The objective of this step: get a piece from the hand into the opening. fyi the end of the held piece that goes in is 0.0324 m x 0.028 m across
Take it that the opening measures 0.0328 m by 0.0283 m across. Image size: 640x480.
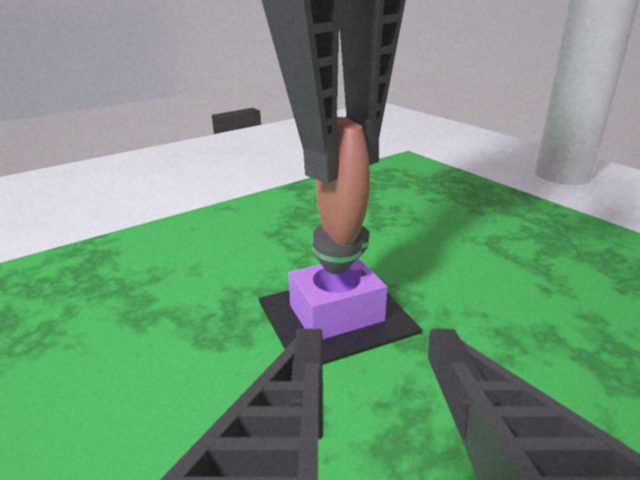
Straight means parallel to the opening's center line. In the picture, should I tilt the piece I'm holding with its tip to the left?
No

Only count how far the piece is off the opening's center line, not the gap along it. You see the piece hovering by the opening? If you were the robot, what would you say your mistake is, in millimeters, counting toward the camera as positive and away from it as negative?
-2.1 mm

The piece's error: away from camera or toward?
Away from the camera.
